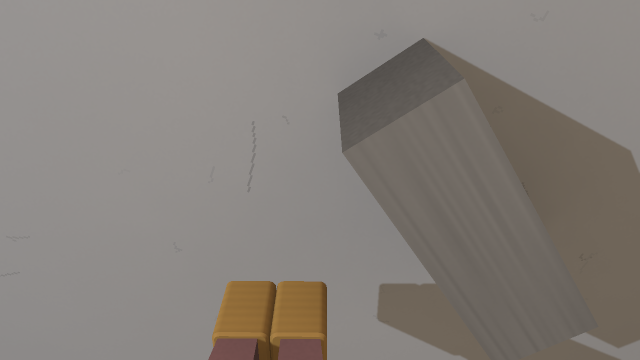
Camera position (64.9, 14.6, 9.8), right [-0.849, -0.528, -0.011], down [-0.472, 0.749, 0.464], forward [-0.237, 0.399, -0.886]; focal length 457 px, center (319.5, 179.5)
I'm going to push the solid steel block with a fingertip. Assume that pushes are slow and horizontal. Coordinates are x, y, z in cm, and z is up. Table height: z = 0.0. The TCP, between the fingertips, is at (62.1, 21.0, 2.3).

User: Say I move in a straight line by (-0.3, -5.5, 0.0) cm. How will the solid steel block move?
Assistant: It slides, and turns clockwise by about 45° (seen from above).
